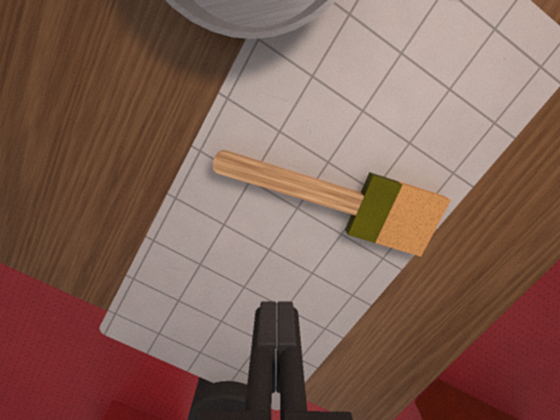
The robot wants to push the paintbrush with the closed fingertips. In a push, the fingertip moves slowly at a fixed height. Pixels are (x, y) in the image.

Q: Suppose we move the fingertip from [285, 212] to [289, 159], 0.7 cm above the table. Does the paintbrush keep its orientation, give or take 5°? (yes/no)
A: no
